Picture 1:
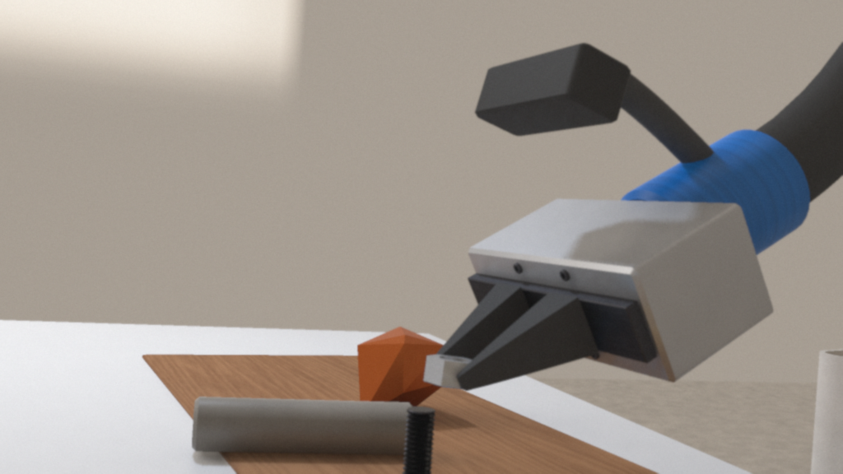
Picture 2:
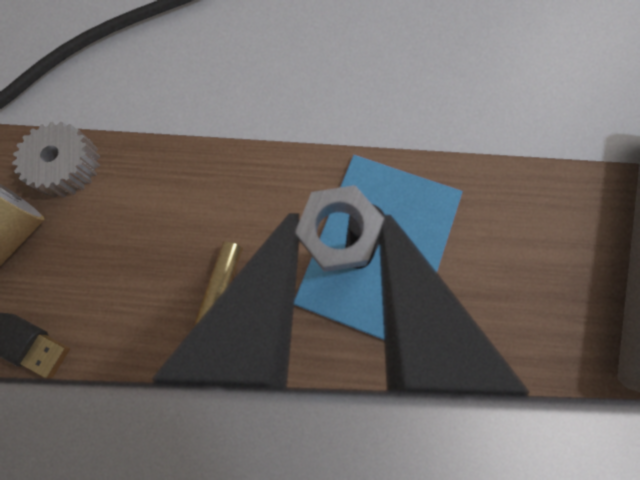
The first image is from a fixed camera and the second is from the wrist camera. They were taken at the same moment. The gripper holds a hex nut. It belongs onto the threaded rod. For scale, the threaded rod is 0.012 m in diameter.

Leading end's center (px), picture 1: (450, 384)
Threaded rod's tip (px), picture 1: (421, 409)
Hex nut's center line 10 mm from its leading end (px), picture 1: (454, 359)
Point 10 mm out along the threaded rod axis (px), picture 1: (422, 384)
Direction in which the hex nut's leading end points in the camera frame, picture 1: [-0.14, 0.99, -0.02]
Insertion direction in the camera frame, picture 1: [-0.07, 1.00, 0.01]
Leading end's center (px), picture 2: (339, 234)
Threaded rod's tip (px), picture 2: (367, 220)
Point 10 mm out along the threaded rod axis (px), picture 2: (370, 209)
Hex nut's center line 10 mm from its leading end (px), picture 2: (339, 225)
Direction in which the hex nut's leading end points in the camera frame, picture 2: [0.03, 0.20, 0.98]
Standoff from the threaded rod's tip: 11 mm
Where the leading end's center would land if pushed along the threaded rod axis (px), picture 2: (338, 245)
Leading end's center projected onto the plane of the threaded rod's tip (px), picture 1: (449, 413)
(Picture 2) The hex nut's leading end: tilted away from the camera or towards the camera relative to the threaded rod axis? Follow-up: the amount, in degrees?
Away, 4.5 degrees
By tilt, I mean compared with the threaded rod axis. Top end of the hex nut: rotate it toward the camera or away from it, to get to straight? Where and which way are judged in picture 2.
Away
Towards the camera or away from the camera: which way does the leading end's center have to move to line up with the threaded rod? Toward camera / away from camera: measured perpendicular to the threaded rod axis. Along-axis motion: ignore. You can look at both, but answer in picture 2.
Away
